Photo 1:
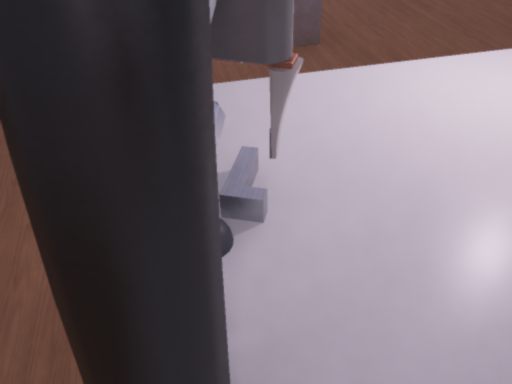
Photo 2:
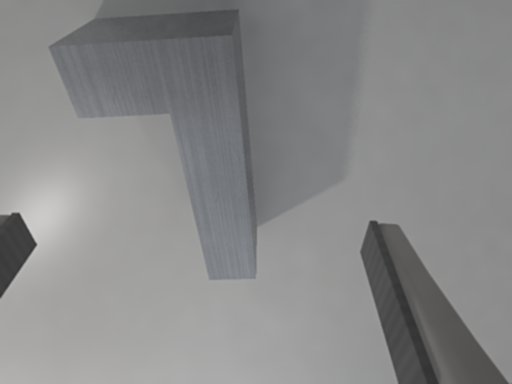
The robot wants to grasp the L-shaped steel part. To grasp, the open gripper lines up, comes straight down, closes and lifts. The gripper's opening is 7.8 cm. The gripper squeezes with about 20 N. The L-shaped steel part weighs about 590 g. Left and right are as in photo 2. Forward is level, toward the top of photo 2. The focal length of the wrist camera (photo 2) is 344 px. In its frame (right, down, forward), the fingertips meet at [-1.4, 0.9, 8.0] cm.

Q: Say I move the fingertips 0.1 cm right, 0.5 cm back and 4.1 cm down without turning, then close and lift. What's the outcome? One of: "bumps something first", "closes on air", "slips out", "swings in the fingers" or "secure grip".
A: secure grip
